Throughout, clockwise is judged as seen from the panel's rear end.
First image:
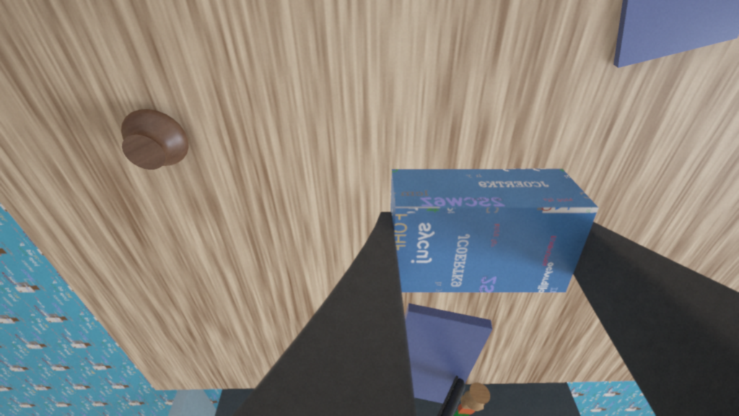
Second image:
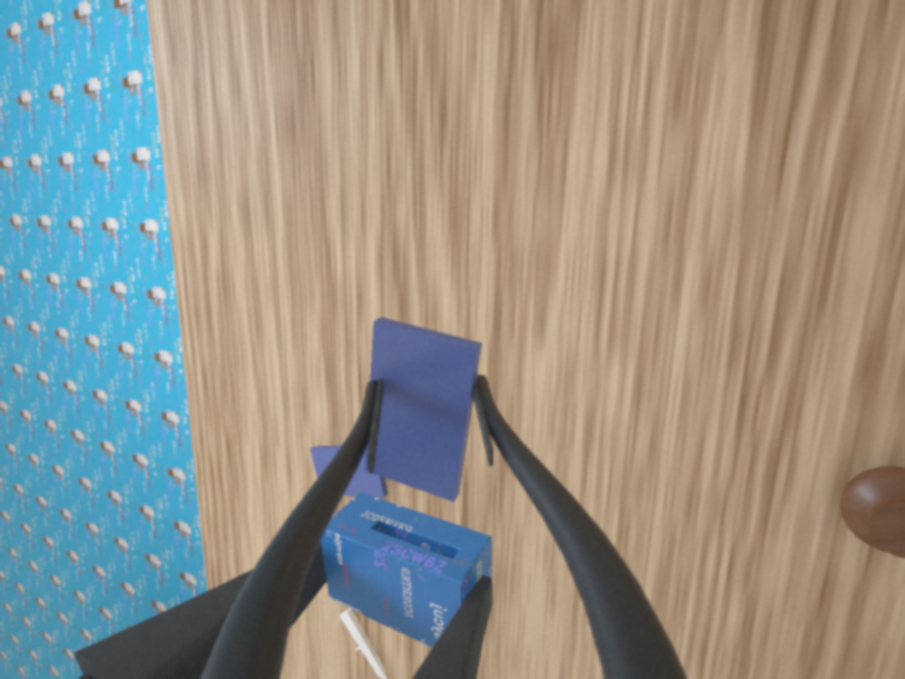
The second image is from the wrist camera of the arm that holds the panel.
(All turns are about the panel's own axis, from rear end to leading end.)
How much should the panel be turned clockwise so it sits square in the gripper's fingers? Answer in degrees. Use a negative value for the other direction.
-25
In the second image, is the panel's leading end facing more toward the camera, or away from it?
Away
